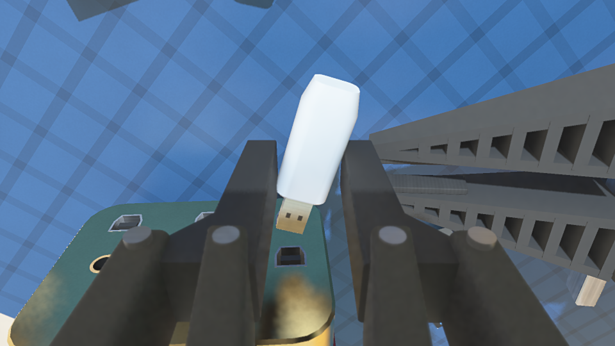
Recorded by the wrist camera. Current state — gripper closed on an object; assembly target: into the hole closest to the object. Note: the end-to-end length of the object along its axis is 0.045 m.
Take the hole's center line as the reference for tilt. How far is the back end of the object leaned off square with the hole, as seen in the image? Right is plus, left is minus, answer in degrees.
16°
